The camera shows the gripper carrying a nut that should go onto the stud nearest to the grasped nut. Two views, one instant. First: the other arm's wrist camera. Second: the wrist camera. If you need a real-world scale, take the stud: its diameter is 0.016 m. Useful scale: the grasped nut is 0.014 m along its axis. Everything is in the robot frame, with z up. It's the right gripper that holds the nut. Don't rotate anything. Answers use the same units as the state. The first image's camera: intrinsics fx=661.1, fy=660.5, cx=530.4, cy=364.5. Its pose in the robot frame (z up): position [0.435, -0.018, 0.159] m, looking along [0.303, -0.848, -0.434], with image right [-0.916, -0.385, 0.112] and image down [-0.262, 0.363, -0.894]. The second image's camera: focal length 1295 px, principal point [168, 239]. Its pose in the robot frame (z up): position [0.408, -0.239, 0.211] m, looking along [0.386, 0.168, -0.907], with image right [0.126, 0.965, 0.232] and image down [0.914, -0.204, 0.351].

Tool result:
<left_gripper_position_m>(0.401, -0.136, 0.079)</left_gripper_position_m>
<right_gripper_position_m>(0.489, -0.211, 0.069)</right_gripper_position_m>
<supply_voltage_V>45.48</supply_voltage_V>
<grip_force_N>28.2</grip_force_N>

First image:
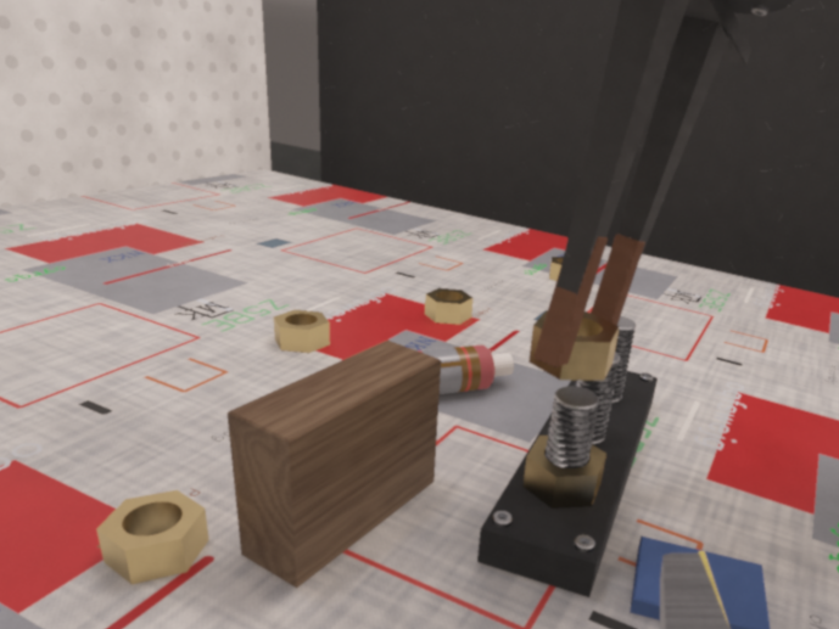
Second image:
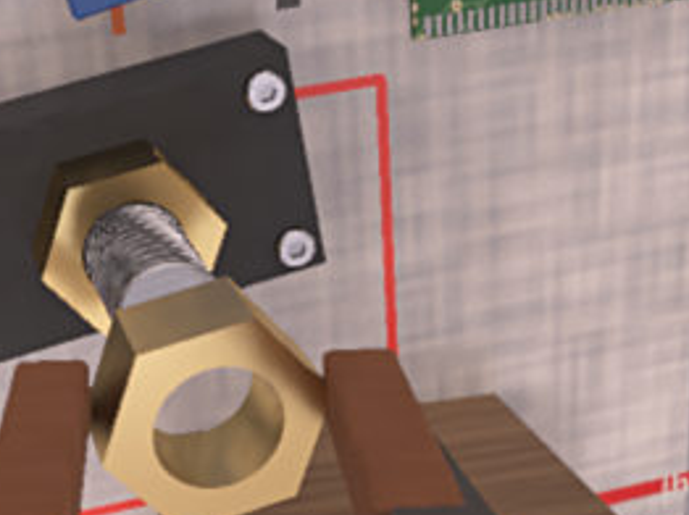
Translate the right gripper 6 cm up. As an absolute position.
(0.489, -0.211, 0.129)

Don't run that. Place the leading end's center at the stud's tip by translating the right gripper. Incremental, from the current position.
(-0.004, 0.001, -0.011)
